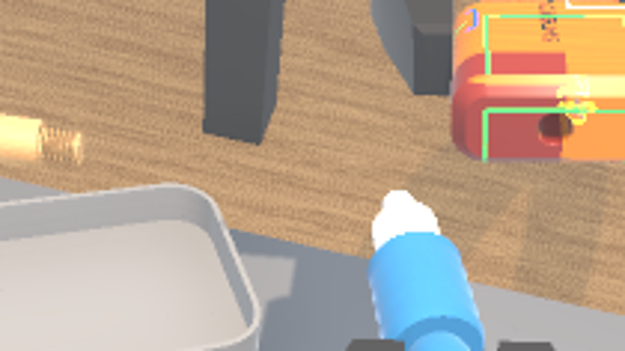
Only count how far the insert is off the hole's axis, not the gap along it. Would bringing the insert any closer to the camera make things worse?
No
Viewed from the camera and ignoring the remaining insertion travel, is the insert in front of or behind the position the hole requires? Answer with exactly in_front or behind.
behind
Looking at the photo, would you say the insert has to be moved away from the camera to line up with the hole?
No
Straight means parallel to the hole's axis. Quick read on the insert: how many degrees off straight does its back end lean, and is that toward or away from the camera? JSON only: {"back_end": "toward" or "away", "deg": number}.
{"back_end": "toward", "deg": 3.2}
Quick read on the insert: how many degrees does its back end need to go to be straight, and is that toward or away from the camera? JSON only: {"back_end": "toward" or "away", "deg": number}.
{"back_end": "away", "deg": 3.2}
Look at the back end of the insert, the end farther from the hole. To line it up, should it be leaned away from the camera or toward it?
Away
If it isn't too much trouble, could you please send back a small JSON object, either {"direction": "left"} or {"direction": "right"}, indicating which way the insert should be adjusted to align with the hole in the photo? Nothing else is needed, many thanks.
{"direction": "right"}
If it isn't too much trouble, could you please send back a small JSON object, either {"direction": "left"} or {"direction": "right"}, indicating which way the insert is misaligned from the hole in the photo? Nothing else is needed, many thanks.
{"direction": "left"}
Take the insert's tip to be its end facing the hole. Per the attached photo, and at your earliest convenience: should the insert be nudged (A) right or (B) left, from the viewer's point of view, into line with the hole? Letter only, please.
A
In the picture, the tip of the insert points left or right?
left
